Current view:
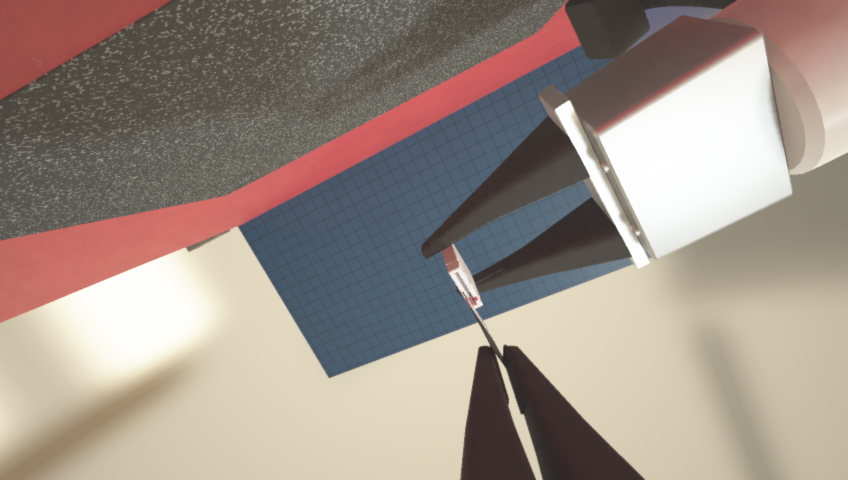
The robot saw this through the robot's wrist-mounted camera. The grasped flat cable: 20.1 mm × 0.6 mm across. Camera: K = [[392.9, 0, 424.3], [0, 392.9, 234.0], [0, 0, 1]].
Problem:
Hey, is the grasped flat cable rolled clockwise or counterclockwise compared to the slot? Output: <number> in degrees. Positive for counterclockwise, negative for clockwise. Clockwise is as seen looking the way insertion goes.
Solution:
1.8

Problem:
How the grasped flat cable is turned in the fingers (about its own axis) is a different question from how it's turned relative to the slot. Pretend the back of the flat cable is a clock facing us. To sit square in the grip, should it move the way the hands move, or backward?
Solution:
It should move the way the hands move, 30.1°.

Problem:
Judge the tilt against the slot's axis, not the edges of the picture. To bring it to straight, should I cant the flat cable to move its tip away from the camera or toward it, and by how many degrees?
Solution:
Tip toward the camera, 2.6°

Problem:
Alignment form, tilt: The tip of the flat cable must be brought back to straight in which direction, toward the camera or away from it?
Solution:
The tip must be brought back 2.6° toward the camera.

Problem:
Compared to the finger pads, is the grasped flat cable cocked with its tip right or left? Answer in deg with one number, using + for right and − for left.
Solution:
-11.9

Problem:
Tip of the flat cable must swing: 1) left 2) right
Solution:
2

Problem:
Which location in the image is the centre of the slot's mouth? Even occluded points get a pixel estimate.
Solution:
(466, 289)

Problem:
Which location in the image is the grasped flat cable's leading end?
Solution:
(473, 307)

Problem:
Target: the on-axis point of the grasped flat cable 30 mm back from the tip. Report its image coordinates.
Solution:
(503, 363)

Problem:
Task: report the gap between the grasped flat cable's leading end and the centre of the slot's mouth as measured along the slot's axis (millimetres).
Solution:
11.7 mm

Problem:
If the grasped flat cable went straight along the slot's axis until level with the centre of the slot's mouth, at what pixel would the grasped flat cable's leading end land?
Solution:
(466, 289)

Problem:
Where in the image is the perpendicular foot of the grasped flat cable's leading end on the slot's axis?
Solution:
(473, 308)
